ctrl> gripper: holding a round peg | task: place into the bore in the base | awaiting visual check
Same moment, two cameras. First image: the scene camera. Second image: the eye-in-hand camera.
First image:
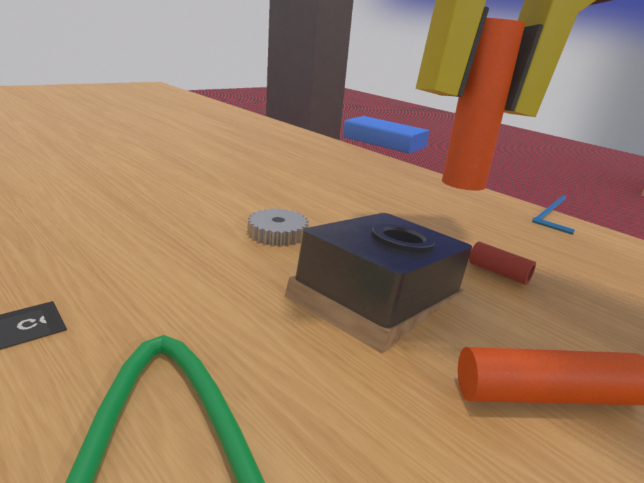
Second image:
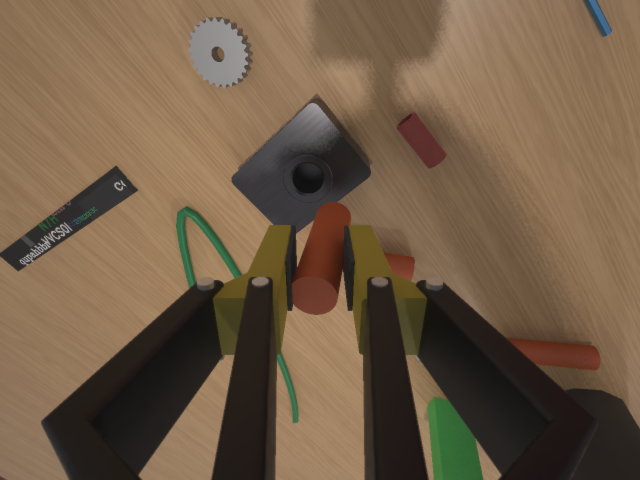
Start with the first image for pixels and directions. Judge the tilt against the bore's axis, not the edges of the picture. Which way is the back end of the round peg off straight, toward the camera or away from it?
Toward the camera, by 5°.

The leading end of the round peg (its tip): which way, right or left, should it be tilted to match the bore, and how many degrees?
Left, 3°

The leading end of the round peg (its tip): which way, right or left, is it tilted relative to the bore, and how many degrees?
Right, 3°

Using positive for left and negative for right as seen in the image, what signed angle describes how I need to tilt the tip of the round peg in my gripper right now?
3°

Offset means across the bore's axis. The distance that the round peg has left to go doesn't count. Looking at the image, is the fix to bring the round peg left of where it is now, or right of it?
The fix is to bring it left.

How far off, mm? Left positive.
-18.2 mm

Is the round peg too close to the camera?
Yes.

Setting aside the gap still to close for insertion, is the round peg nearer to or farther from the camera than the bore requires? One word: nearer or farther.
nearer
